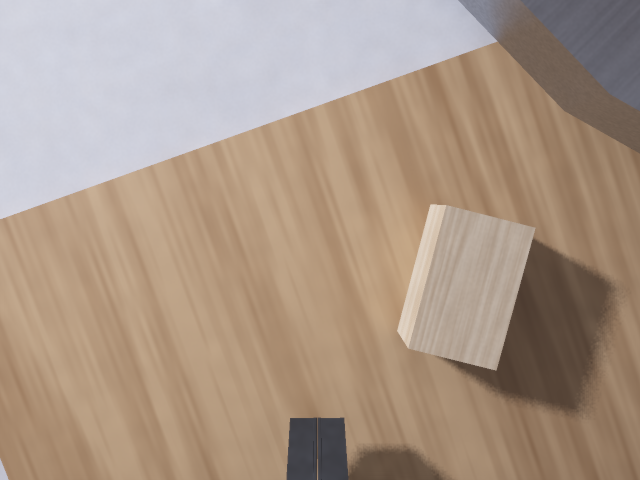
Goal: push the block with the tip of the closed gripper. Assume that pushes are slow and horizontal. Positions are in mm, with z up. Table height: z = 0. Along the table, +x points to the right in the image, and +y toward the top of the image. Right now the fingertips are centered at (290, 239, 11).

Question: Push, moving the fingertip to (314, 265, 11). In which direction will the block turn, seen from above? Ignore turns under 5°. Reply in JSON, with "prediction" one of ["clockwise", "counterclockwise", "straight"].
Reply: {"prediction": "straight"}
